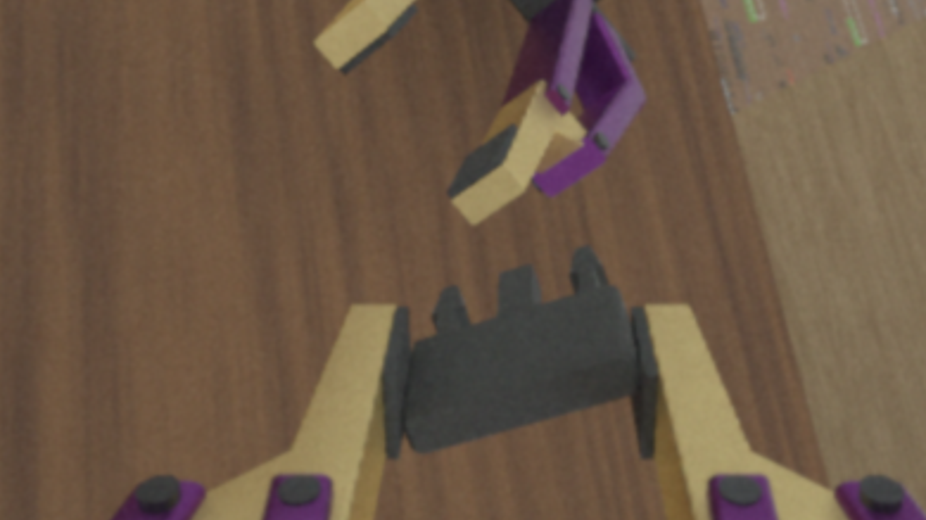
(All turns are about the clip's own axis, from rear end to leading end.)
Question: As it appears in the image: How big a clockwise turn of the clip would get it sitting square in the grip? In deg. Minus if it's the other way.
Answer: 18
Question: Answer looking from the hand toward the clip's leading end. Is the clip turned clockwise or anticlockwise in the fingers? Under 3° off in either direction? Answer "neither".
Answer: anticlockwise
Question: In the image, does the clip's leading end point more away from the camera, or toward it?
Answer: away
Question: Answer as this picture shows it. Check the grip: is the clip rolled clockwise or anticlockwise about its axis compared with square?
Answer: anticlockwise
